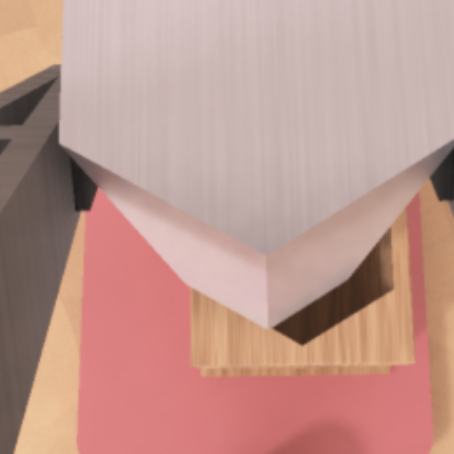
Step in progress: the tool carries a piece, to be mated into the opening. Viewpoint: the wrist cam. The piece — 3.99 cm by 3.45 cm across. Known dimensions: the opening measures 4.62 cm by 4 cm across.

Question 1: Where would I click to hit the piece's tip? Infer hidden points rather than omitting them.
x=265, y=235
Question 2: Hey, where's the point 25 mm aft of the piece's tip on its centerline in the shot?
x=265, y=217
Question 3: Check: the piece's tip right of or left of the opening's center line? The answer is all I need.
Left
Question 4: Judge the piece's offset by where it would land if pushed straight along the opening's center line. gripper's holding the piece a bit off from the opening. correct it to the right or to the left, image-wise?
to the right
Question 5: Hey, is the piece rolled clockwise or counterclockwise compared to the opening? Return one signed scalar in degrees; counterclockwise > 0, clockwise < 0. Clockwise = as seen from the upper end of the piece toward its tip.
1
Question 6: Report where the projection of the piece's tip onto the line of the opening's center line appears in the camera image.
x=300, y=235
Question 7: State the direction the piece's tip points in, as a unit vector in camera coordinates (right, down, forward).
[0.00, 0.29, 0.96]
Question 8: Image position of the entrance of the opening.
x=299, y=236
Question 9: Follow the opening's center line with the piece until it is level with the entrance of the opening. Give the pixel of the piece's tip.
x=265, y=236
